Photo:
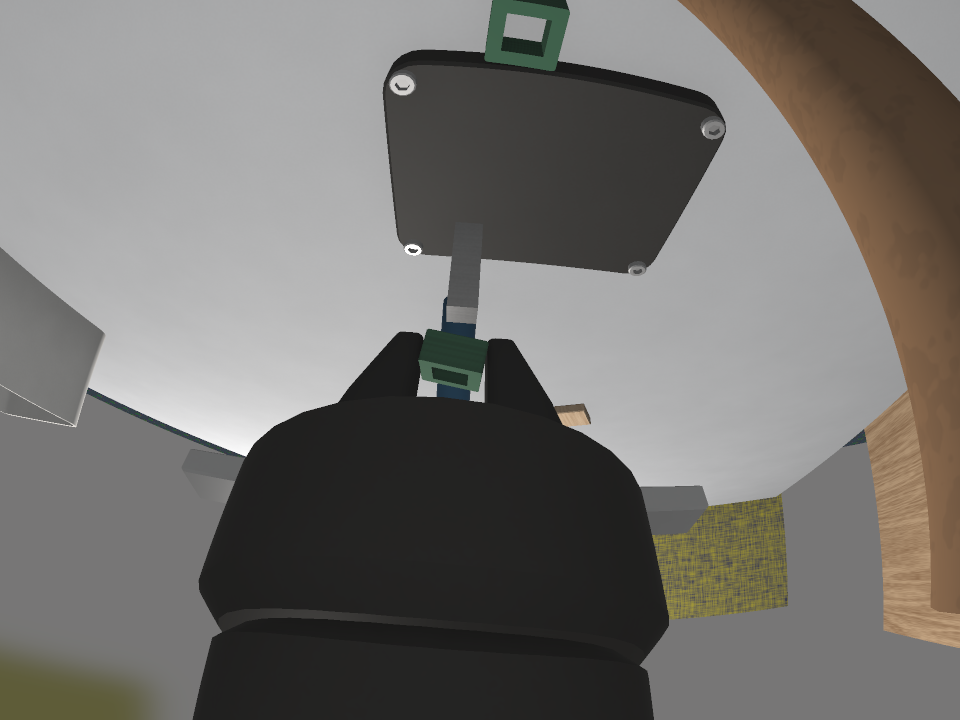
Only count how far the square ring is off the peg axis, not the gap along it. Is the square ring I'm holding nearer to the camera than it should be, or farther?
It's nearer than it should be.

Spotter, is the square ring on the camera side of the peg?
Yes

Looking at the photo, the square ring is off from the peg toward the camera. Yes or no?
Yes

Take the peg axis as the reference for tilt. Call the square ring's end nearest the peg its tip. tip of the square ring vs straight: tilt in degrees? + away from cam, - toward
-5°

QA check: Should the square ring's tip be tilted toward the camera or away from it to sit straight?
The tip should be tilted 5° away from the camera.

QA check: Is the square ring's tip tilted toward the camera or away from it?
The tip is tilted 5° toward the camera.

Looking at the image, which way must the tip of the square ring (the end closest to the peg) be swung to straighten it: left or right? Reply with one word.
left

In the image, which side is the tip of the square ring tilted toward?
Right

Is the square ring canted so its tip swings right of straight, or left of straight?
Right
